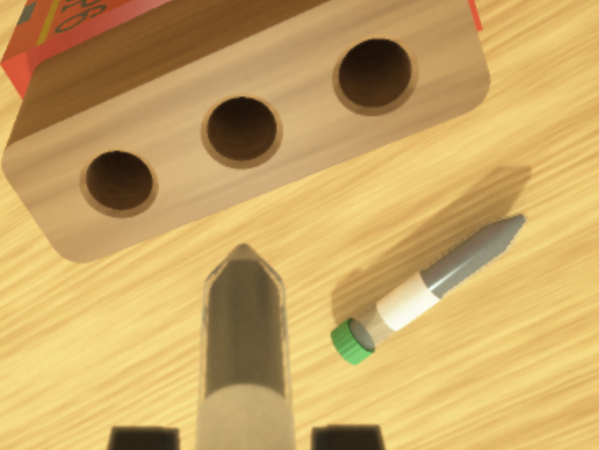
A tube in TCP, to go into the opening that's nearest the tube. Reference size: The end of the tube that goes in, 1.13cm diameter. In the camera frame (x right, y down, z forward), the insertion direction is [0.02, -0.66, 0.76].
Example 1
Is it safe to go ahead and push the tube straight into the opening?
Yes. It's lined up and straight, so slide it straight in.

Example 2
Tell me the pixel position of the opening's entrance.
[241, 132]

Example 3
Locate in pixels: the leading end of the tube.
[243, 251]

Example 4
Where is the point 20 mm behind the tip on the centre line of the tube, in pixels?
[244, 338]

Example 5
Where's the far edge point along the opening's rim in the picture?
[242, 163]

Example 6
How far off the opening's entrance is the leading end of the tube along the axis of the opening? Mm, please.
36.4 mm

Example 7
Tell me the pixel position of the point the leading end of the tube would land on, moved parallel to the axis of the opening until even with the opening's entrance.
[242, 132]
